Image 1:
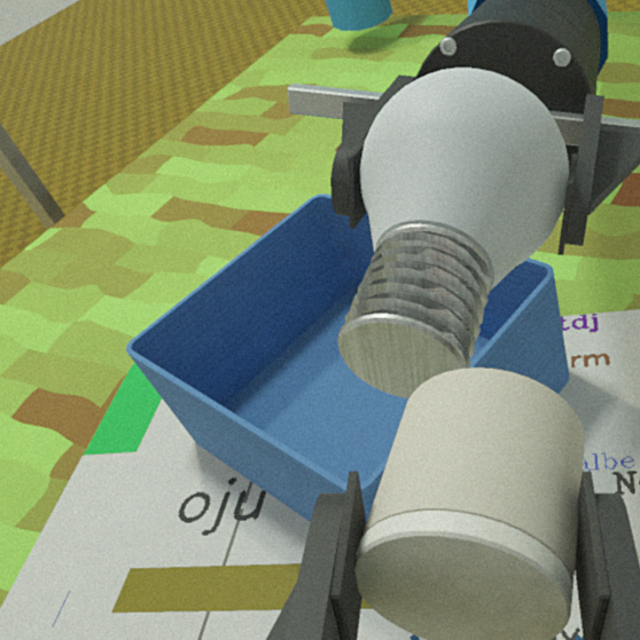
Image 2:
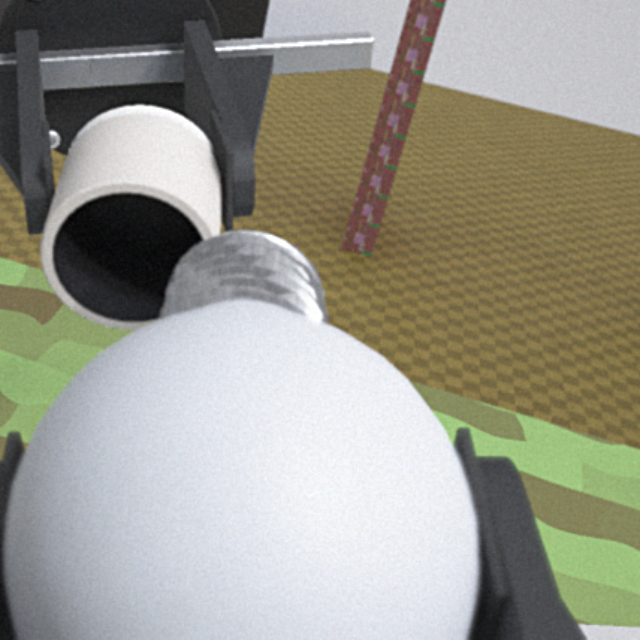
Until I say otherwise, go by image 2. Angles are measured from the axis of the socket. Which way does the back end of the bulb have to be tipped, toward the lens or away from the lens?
Away from the lens
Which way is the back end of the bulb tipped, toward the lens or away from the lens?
Toward the lens
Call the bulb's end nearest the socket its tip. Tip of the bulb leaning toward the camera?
No
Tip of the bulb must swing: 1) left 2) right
1
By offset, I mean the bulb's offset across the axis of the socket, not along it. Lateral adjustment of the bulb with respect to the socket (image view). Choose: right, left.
Left
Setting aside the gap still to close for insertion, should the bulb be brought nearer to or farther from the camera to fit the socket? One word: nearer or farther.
farther
